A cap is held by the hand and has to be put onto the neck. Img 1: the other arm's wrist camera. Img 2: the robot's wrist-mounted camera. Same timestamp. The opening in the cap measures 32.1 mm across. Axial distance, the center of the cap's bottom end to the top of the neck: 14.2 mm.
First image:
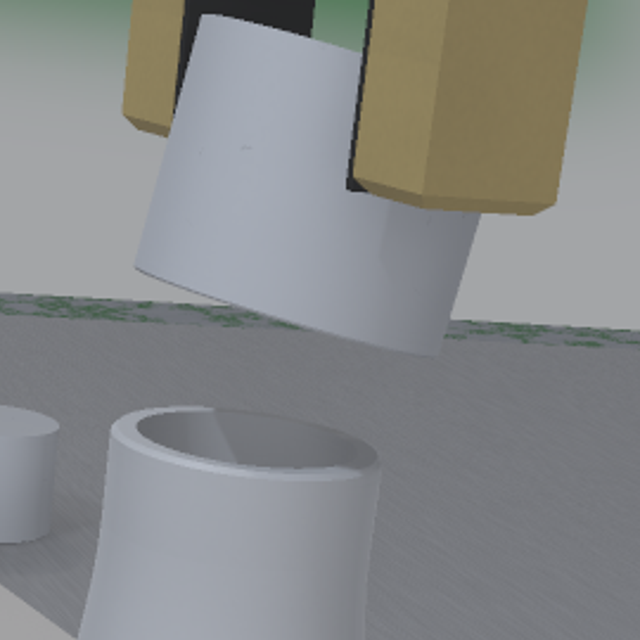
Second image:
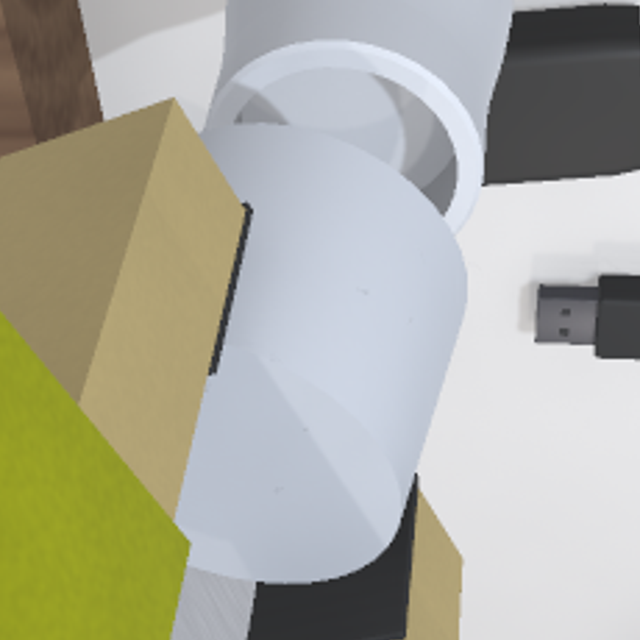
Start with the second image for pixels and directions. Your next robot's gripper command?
Tilt the cap's tail end 8.9° right and 6.3° toward the camera, pivoting on its leading end. Shift the cap 2 mm right and 2 mm toward the camera. Then guide it straight on.
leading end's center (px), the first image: (286, 312)
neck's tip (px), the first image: (248, 438)
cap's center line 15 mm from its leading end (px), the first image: (324, 178)
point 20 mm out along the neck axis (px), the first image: (269, 259)
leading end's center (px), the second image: (301, 261)
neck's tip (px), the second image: (341, 169)
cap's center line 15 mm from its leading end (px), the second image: (256, 367)
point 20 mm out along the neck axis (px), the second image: (321, 289)
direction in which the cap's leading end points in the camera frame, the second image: [0.23, -0.75, 0.62]
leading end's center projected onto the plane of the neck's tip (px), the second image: (317, 177)
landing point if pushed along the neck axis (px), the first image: (270, 438)
